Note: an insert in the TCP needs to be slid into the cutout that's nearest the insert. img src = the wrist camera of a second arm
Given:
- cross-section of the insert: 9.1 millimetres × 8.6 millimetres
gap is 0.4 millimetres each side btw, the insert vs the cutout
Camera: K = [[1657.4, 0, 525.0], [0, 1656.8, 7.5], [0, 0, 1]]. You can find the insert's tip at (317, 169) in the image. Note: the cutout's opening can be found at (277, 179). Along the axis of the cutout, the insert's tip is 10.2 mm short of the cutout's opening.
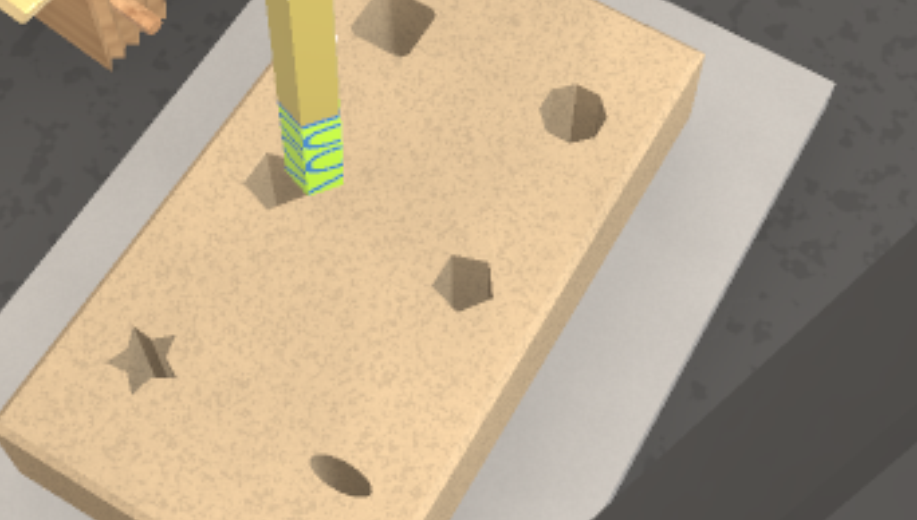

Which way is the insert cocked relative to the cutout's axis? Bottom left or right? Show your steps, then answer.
Bottom at (317, 169)
30 mm back along its center line: (308, 58)
If it were straight, that would be at (302, 67)
The difference has a component of 7.4 px right
At about 7.44 px/mm, that's 7.4 / 7.44 = 1.0 mm
Its back end leans asin(1.0 / 30) = 2° that way, so its bottom points left
Final answer: Left
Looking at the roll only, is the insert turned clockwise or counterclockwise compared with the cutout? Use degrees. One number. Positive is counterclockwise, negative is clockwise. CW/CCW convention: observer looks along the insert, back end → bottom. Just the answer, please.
-2
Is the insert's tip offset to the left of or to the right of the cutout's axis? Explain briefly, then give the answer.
Bottom at (317, 169), cutout at (277, 179)
Gap along the axis ≈ 10.2 mm
Pushed straight in, it lands at (322, 199)
Its miss has a component of 41.2 px right
Scale that way ≈ 6.48 px/mm
Offset = 41.2 / 6.48 = 6.4 mm
Final answer: Right
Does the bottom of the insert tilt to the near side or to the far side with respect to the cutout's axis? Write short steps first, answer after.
If it were straight, the insert would be seen about 28° from end-on
It's seen about 30° from end-on
Its back end leans 30 - 28 = 2° to the far side, so its bottom points to the near side
Final answer: Near side
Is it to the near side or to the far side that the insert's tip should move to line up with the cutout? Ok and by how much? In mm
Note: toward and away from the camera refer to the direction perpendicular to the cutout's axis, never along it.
Far side, 5.0 mm
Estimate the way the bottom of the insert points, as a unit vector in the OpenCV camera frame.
[-0.06, 0.58, 0.81]
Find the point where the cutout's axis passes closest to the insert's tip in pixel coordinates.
(270, 148)
